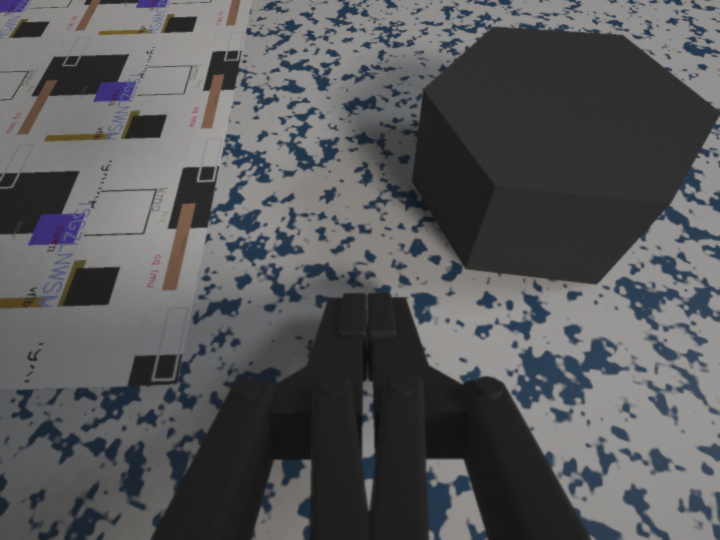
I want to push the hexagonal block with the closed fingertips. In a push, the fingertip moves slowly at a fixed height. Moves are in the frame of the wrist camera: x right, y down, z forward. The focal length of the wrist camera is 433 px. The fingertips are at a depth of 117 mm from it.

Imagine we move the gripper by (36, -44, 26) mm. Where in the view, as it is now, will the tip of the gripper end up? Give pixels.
(474, 173)

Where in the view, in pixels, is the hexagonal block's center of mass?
(543, 152)

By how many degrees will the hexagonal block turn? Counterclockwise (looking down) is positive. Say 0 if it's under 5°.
-17

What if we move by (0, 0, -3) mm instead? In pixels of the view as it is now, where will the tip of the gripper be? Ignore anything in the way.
(367, 316)

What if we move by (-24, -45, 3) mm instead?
(278, 150)

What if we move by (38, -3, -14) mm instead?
(528, 308)
